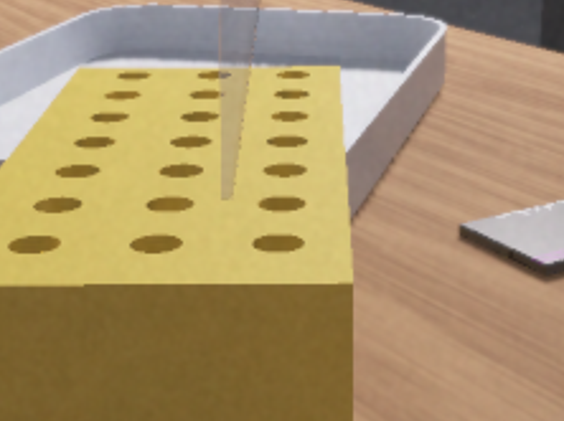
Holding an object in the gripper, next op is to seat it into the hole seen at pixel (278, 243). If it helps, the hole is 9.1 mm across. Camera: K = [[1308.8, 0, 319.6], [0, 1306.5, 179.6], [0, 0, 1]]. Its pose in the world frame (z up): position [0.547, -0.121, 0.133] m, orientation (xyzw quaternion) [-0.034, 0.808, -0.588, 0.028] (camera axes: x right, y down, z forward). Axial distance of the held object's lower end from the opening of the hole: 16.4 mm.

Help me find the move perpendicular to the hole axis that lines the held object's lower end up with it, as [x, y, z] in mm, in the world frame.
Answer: [-4.6, -25.1, 0.0]
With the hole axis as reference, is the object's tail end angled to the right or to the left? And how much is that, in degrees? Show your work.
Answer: Tip at (226, 198)
20 mm back along its center line: (235, 64)
If it were straight, that would be at (222, 67)
The difference has a component of 12.2 px to the right
At about 6.83 px/mm, that's 12.2 / 6.83 = 1.8 mm
Its tail end leans asin(1.8 / 20) = 5° that way, so its tip points to the left
Answer: right, 5°
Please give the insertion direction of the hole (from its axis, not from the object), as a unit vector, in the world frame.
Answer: [0.00, 0.00, -1.00]
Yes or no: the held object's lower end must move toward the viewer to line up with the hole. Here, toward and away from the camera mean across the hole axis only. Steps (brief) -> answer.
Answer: Tip at (226, 198), hole at (278, 243)
Gap along the axis ≈ 16.4 mm
Pushed straight in, it lands at (229, 299)
Its miss has a component of 55.2 px toward the viewer
Scale that way ≈ 2.29 px/mm
Offset = 55.2 / 2.29 = 24.1 mm
Answer: no
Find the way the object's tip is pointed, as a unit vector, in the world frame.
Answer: [0.05, 0.25, -0.97]
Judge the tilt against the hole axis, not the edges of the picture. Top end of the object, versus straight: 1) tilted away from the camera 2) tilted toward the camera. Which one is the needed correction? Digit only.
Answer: 2
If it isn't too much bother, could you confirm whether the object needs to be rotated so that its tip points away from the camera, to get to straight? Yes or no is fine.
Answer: Yes
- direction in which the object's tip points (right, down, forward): [-0.07, 1.00, 0.06]
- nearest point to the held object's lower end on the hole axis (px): (277, 151)
